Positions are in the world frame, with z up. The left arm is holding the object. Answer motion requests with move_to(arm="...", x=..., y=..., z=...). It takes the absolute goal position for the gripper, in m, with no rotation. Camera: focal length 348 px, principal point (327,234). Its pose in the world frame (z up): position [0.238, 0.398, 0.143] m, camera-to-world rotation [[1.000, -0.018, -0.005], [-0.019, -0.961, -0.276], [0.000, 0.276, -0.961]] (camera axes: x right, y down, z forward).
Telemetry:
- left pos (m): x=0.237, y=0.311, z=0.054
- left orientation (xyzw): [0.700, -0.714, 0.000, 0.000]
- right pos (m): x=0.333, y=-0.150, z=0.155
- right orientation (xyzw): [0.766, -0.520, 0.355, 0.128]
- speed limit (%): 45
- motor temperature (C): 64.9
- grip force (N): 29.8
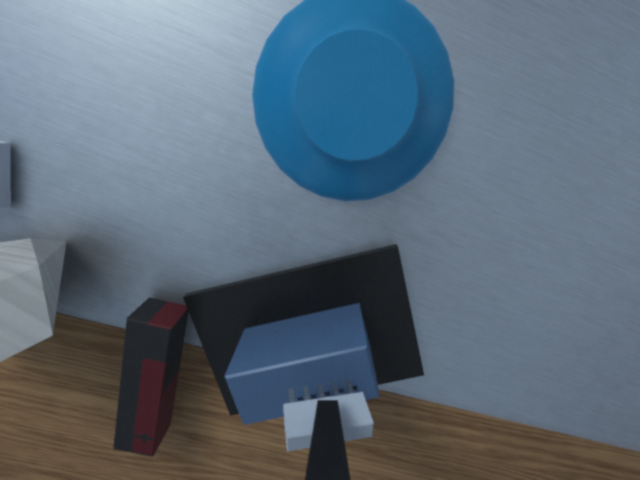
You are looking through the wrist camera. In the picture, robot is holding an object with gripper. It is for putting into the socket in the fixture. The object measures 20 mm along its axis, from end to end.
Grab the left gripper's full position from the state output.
x=0.237, y=0.311, z=0.054
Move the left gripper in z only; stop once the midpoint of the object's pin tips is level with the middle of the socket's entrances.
move_to(arm="left", x=0.237, y=0.311, z=0.050)
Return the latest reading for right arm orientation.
[0.766, -0.520, 0.355, 0.128]
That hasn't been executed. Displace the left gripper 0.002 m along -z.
move_to(arm="left", x=0.237, y=0.311, z=0.052)
